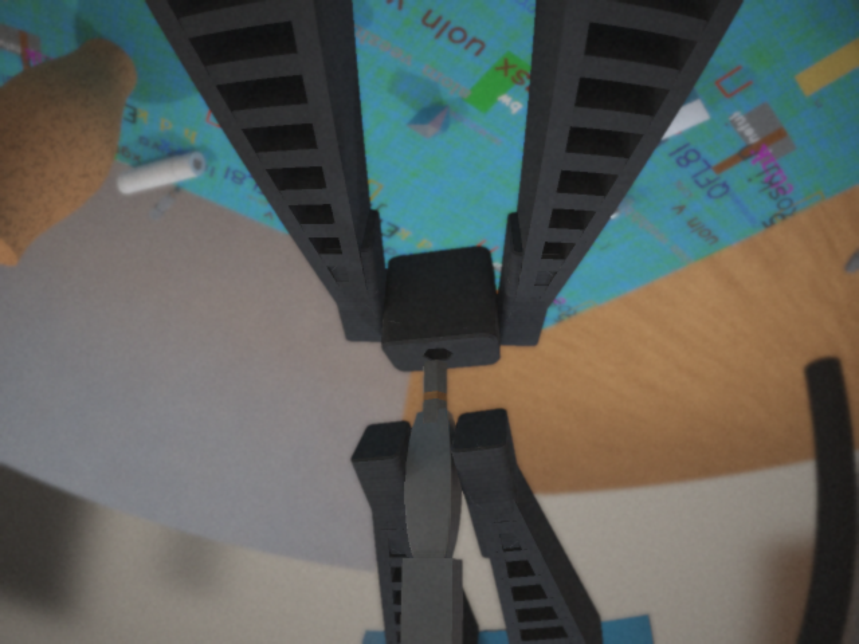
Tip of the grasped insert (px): (435, 365)
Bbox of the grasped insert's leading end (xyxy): [423, 359, 447, 370]
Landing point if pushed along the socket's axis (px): (435, 351)
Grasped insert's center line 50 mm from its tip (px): (432, 597)
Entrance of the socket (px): (438, 354)
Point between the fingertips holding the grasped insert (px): (428, 433)
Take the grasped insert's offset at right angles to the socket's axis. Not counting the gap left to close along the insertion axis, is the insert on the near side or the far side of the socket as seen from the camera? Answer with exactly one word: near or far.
near
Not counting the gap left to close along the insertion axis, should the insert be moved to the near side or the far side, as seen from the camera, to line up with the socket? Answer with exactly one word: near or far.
far
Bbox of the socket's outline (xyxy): [423, 348, 452, 360]
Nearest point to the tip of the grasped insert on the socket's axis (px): (437, 368)
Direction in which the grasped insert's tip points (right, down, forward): [0.02, -0.86, 0.50]
